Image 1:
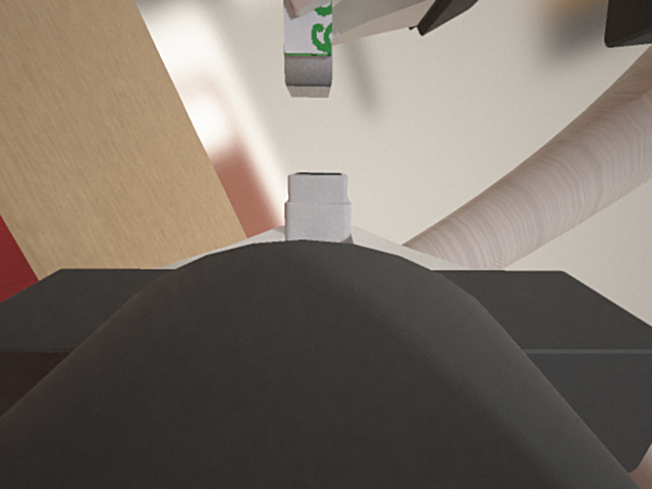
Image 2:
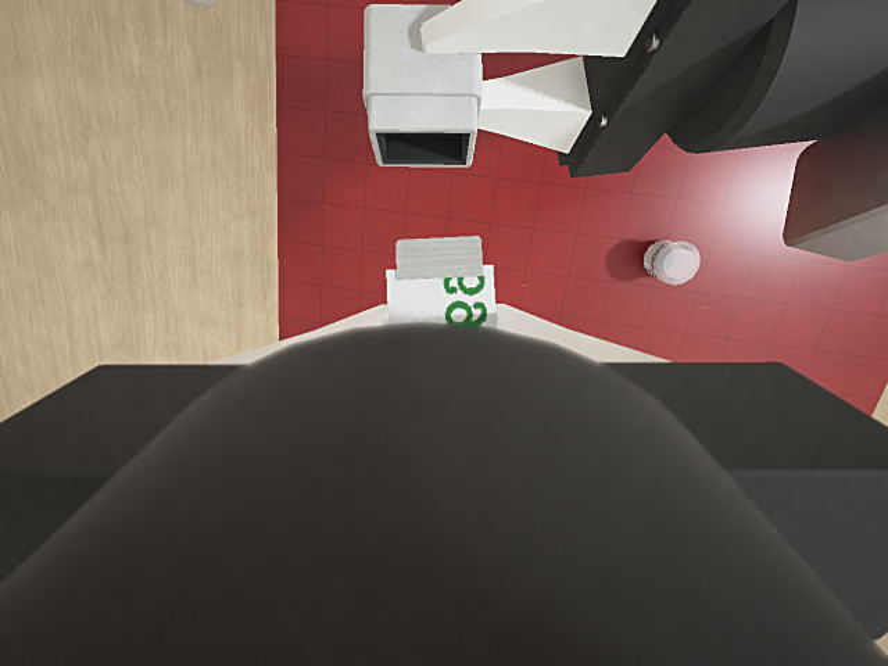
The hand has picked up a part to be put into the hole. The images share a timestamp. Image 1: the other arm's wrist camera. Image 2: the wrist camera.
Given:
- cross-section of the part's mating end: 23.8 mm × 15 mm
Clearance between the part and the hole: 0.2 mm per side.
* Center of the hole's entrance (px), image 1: (318, 173)
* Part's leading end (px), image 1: (309, 92)
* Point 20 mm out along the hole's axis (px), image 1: (318, 118)
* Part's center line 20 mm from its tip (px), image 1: (308, 26)
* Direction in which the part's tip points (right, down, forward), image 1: [-0.01, 0.95, 0.30]
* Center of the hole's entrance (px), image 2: (423, 149)
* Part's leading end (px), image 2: (439, 245)
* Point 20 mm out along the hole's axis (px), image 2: (423, 215)
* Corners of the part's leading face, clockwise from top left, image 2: (397, 239), (478, 235), (475, 251), (403, 254)
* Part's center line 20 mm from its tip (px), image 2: (442, 312)
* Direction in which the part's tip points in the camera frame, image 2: [-0.05, -0.99, 0.11]
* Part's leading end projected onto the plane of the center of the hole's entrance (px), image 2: (438, 155)
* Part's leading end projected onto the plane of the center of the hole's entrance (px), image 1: (309, 174)

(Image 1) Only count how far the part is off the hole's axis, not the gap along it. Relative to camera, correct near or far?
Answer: Far

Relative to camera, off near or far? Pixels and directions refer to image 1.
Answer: Near

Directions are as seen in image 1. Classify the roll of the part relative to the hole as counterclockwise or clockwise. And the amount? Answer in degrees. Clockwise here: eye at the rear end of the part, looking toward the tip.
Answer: Counterclockwise, 2°

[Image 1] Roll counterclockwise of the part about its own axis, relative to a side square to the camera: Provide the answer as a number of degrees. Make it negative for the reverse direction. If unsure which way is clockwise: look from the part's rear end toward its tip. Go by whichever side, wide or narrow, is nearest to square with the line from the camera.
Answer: -1

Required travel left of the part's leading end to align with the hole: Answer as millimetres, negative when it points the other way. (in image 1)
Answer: -3.4

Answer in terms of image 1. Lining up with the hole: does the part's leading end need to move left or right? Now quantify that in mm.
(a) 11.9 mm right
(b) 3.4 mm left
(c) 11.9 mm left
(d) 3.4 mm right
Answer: d
